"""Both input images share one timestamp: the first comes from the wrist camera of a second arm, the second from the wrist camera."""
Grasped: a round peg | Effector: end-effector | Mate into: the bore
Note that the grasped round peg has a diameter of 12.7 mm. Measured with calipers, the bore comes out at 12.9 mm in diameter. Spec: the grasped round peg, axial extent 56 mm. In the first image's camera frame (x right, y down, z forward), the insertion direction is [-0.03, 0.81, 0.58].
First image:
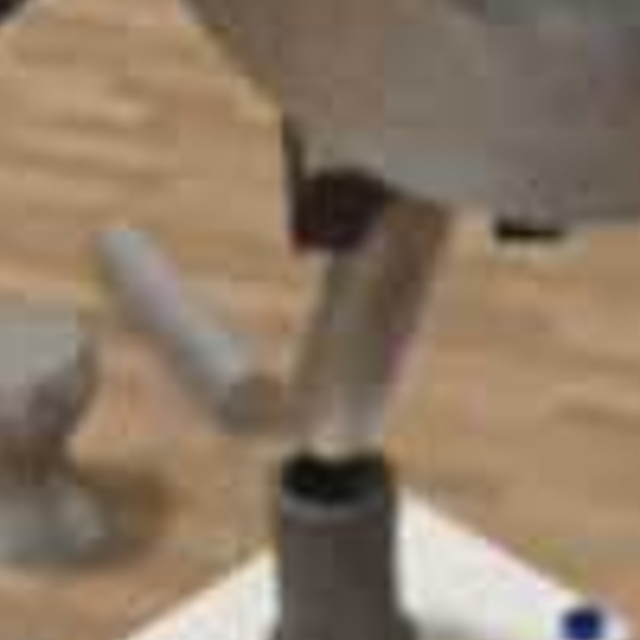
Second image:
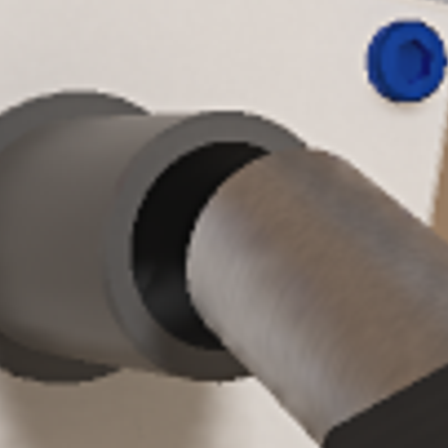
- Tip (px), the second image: (285, 249)
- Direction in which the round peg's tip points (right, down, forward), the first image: [-0.32, 0.67, 0.67]
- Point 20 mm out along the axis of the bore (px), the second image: (365, 254)
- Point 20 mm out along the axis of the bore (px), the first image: (324, 347)

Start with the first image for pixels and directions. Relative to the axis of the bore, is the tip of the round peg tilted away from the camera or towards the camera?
Away

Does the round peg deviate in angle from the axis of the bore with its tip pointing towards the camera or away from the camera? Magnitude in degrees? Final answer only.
Away, 12°
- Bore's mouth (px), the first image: (331, 475)
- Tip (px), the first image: (328, 418)
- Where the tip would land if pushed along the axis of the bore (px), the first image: (331, 475)
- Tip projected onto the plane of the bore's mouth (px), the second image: (226, 245)
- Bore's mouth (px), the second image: (226, 245)
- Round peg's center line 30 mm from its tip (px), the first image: (387, 249)
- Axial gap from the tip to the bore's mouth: 9.1 mm

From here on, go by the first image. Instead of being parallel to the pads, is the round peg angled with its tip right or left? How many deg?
Left, 12°
